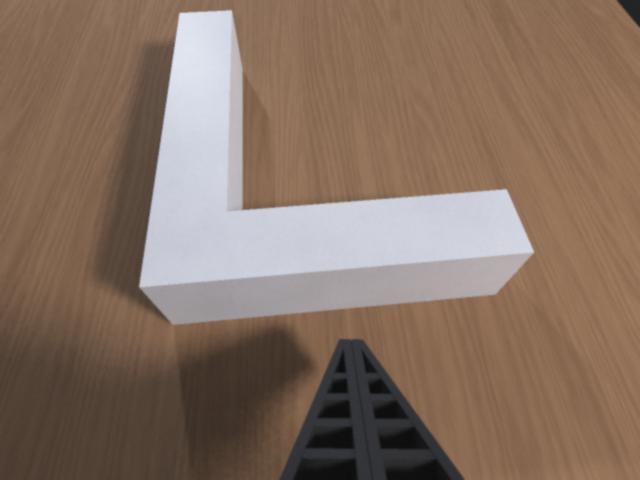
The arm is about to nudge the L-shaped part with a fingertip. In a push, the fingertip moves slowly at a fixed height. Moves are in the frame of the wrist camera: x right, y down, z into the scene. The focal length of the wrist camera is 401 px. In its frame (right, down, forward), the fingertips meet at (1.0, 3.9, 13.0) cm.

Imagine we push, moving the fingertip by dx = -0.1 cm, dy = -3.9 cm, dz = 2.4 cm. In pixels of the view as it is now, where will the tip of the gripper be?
(342, 240)

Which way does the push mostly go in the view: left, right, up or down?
up

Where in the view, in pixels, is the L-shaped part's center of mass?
(264, 183)

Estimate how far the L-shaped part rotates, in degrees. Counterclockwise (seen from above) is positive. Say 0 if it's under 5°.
7

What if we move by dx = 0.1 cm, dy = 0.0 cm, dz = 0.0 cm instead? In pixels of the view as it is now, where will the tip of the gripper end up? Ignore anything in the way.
(352, 360)

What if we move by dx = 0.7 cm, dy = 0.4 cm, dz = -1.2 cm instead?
(378, 385)
